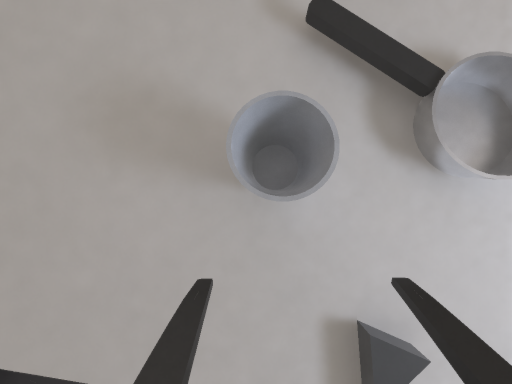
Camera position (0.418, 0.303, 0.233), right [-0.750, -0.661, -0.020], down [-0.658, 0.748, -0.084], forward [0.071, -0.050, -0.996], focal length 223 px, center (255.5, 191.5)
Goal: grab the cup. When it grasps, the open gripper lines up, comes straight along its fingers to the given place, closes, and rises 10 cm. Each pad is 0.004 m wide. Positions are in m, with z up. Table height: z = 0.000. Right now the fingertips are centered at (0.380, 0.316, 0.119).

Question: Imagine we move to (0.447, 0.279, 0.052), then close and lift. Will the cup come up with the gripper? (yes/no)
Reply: no

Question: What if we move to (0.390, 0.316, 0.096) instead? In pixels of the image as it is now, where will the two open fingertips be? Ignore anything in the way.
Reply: (208, 257) and (354, 256)

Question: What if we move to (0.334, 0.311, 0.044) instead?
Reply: (278, 286) and (386, 285)

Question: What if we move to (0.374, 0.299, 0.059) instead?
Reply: (250, 244) and (365, 243)

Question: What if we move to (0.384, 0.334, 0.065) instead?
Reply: (207, 272) and (328, 271)

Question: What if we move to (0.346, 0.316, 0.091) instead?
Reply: (263, 305) and (409, 304)

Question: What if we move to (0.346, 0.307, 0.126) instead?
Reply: (276, 320) and (472, 320)

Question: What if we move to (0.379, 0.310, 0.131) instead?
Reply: (217, 280) and (418, 279)
